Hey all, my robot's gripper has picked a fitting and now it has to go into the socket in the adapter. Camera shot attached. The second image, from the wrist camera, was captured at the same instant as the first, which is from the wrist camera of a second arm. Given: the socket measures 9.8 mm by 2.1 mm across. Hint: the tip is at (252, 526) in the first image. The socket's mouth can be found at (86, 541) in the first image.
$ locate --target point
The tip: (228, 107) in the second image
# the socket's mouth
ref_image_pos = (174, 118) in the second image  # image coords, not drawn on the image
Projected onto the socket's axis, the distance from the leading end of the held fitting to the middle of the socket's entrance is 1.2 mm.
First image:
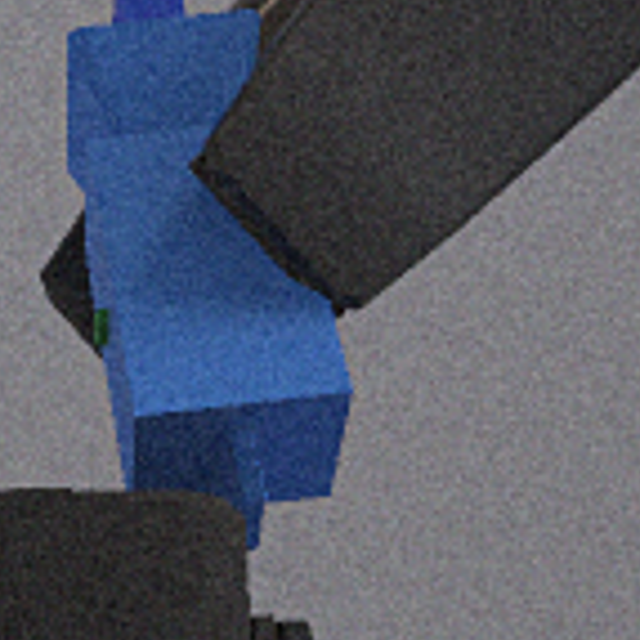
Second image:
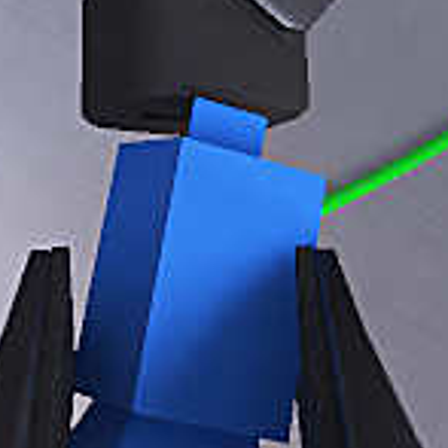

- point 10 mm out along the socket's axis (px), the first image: (86, 415)
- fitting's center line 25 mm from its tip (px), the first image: (193, 253)
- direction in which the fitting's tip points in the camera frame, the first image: [0.11, 0.73, -0.67]
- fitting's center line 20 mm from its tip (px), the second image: (195, 295)
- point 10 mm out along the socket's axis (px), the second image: (175, 205)
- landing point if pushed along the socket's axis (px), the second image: (228, 96)
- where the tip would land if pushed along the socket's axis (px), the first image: (252, 542)
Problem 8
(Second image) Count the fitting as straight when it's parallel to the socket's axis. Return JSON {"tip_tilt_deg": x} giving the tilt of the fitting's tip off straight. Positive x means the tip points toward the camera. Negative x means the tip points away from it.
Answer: {"tip_tilt_deg": 3}
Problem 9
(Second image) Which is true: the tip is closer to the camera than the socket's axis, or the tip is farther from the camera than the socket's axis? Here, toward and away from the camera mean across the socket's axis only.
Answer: closer
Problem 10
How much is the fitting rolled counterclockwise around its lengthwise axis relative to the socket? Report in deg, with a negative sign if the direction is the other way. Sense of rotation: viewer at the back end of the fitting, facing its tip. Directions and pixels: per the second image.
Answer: 1
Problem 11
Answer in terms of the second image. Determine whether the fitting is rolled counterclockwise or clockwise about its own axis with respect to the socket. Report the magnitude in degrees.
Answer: 1° counterclockwise
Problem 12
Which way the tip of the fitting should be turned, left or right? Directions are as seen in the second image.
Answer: It should be turned to the left.
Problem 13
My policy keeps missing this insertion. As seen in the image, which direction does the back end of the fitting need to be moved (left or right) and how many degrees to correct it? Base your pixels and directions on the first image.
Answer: Right, 8 degrees
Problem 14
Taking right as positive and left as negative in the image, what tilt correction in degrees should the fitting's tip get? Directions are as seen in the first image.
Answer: -8°
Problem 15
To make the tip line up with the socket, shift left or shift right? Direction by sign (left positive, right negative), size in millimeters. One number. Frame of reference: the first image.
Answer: 12.8
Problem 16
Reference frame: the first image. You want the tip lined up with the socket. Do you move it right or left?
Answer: left
